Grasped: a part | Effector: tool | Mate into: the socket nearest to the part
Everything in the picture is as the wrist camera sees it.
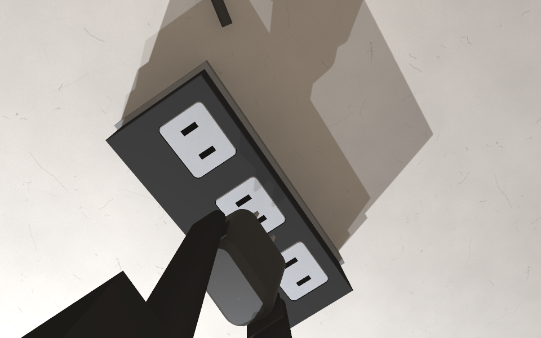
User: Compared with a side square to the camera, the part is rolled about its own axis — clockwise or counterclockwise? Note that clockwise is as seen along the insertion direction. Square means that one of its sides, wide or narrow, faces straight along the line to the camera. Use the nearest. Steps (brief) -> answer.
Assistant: Across its tip, its midline runs from (251, 213) to (269, 240)
Square to the camera, that would run from (246, 219) to (275, 234)
So it's rolled about 30° clockwise
Final answer: Clockwise
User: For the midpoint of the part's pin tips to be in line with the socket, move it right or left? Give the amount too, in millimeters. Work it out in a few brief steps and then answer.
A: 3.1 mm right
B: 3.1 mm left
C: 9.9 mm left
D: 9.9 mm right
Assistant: Tip at (260, 227), socket at (251, 211)
Gap along the axis ≈ 11.2 mm
Pushed straight in, it lands at (258, 216)
Its miss has a component of 6.8 px right
Scale that way ≈ 2.16 px/mm
Offset = 6.8 / 2.16 = 3.1 mm
Final answer: B
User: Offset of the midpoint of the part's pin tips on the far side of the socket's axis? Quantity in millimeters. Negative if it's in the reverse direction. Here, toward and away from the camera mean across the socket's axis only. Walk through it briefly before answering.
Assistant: Tip at (260, 227), socket at (251, 211)
Gap along the axis ≈ 11.2 mm
Pushed straight in, it lands at (258, 216)
Its miss has a component of 6.1 px farther from the camera
Scale that way ≈ 1.96 px/mm
Offset = 6.1 / 1.96 = 3.1 mm
Final answer: 3.1
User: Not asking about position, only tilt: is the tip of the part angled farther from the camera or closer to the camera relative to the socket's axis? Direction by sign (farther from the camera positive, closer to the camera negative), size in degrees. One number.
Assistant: 6
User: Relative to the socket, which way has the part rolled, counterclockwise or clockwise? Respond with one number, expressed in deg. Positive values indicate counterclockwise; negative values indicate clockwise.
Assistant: 1
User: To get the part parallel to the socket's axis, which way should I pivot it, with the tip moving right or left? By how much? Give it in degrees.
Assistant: Left, 16°
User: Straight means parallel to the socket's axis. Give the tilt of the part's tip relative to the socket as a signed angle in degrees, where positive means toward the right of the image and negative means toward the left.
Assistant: +16°
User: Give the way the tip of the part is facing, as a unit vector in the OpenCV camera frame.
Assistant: [0.20, -0.25, 0.95]
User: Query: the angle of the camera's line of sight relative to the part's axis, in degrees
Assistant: 26°
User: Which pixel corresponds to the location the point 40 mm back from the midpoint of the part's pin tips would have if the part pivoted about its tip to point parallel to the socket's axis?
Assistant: (270, 280)
